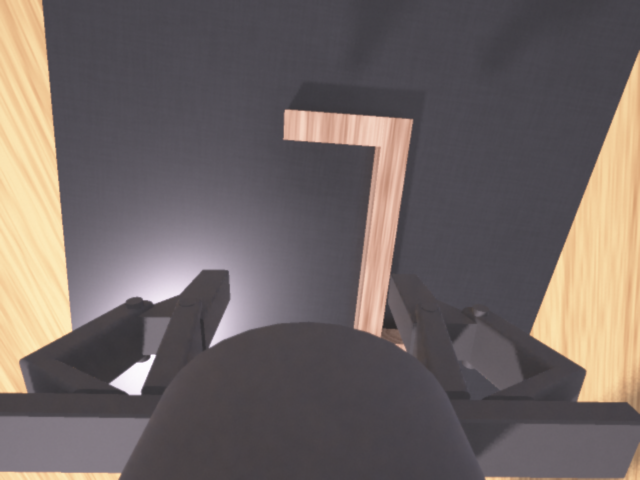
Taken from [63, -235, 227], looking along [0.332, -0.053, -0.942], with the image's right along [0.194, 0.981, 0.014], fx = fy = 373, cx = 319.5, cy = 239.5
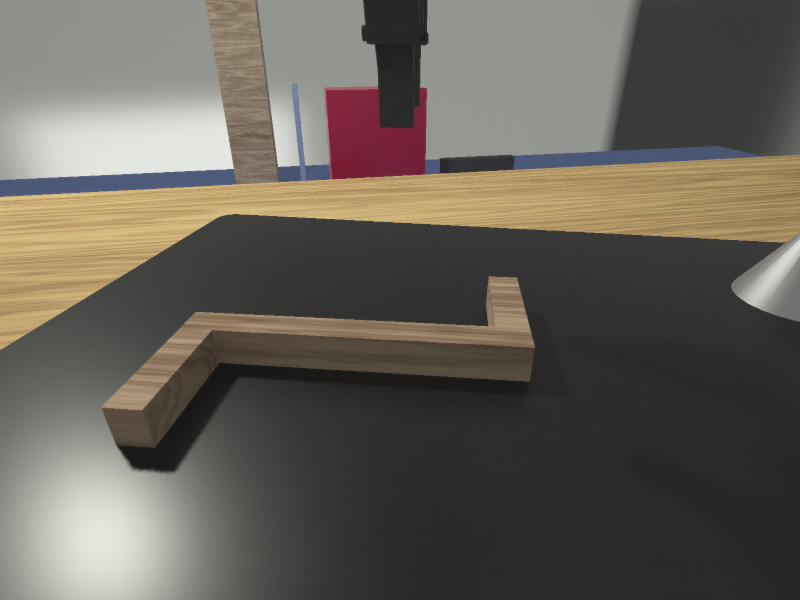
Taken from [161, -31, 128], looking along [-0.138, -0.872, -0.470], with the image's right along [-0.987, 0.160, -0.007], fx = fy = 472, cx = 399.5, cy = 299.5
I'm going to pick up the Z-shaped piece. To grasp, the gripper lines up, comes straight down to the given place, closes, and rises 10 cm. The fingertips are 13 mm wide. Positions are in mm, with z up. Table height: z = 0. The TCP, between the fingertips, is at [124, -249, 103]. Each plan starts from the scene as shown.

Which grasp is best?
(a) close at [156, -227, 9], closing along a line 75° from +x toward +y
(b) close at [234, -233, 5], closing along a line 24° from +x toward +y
(a)

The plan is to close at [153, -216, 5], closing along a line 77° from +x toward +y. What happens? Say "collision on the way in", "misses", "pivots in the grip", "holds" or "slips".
holds

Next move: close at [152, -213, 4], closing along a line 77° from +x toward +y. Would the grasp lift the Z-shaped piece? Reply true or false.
true
